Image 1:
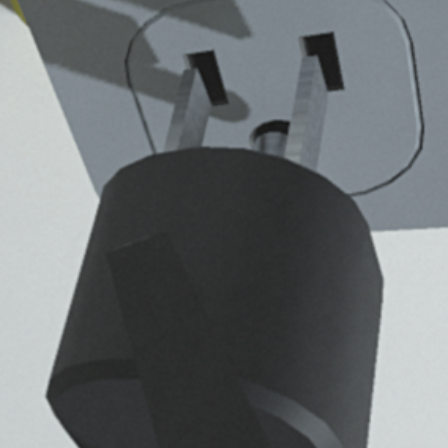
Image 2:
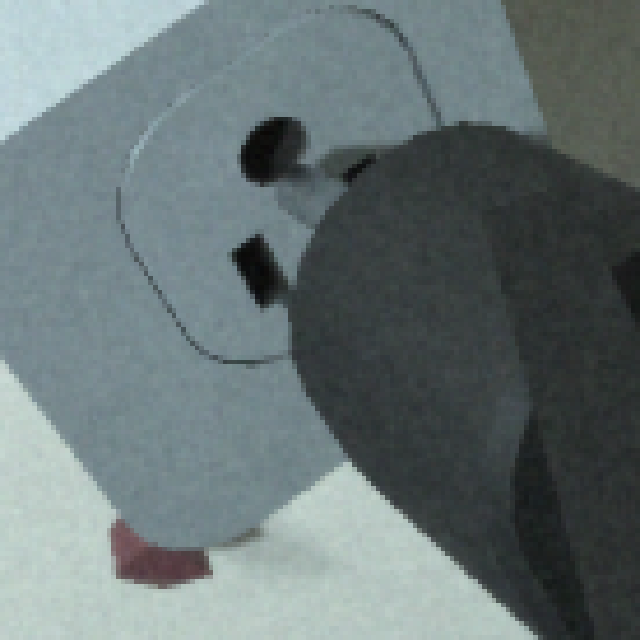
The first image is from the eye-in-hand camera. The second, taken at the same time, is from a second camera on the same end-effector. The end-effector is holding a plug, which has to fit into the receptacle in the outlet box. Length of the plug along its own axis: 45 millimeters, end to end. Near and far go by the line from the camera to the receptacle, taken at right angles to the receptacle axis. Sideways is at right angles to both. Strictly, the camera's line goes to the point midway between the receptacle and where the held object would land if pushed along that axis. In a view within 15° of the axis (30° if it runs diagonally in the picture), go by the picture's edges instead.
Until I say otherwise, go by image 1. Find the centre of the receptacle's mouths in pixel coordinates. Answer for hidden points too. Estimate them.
(270, 104)
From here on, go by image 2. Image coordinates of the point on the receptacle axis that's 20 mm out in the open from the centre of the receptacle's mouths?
(417, 313)
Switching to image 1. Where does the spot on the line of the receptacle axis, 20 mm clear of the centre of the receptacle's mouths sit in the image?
(257, 226)
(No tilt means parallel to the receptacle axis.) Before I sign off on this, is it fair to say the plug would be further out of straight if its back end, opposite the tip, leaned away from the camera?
Yes
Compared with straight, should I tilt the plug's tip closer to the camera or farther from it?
Farther from the camera.
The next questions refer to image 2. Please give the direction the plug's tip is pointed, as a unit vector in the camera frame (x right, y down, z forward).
[-0.40, -0.31, 0.87]
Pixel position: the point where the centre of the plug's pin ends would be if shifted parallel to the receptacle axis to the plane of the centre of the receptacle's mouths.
(305, 214)
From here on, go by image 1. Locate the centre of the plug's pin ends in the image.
(265, 109)
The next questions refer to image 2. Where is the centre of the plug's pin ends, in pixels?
(324, 233)
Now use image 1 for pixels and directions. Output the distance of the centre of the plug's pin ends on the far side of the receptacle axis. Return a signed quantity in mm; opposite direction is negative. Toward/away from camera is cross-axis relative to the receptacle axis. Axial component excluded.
-2.3
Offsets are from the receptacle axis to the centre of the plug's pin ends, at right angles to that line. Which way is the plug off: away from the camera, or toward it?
toward
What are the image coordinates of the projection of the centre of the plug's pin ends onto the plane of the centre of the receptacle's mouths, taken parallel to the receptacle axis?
(267, 89)
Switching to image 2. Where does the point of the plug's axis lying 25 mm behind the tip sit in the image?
(497, 351)
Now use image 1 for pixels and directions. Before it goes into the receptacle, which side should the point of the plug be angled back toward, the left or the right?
It should be angled back toward the left.
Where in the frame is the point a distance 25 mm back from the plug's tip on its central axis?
(230, 290)
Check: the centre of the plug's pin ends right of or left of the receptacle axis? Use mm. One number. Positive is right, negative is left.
-0.5
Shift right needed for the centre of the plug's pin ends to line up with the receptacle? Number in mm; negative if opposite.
0.5
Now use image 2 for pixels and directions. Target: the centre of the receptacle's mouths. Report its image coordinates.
(297, 196)
